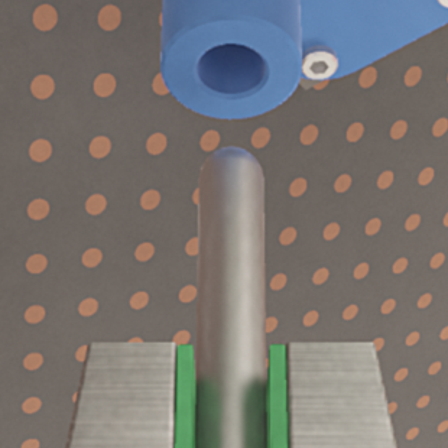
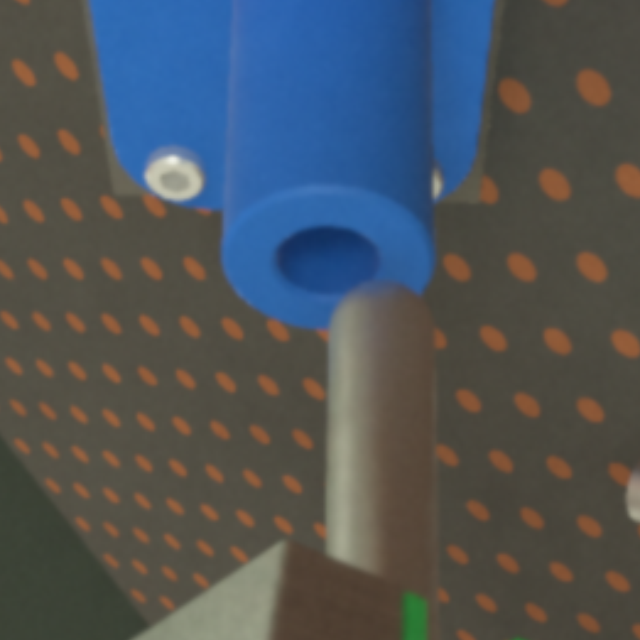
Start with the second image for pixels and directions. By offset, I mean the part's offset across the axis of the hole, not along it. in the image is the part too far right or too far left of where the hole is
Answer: too far right

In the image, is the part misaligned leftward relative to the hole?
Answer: No

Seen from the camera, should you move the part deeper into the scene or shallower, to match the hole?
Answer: Deeper
